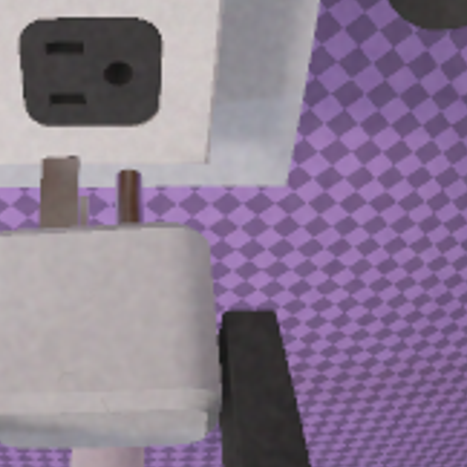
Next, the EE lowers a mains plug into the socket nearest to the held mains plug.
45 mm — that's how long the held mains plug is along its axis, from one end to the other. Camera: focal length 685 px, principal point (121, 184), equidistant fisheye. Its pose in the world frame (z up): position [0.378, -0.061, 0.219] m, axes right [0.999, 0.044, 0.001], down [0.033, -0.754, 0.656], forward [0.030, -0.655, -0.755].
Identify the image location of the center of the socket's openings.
(91, 74)
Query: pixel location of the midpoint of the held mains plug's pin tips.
(95, 176)
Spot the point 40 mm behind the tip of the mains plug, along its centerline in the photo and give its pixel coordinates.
(95, 398)
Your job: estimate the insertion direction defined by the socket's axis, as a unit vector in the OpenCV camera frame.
[0.00, -0.66, 0.75]
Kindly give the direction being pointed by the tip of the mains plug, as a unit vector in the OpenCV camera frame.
[-0.02, -0.84, 0.55]
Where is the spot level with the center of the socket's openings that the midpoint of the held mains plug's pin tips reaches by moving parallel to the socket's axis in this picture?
(99, 84)
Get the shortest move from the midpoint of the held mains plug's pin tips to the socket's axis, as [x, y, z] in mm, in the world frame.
[-1.8, 2.3, 0.0]
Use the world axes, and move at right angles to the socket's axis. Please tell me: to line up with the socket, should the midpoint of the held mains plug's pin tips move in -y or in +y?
+y
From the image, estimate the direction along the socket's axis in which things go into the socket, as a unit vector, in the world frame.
[0.00, 0.00, -1.00]
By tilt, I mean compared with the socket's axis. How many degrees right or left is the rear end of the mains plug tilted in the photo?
2° right.
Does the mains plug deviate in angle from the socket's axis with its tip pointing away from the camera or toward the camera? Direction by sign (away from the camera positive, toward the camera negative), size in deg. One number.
-16
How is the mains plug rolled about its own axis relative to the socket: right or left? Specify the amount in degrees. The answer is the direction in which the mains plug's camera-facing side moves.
Left, 5°
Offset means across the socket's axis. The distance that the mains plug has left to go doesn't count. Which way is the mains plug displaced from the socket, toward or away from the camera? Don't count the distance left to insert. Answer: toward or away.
away
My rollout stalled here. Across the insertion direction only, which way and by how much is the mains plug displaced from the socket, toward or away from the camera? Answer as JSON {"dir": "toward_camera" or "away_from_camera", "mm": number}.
{"dir": "away_from_camera", "mm": 2}
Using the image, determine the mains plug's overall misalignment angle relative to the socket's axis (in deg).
16°
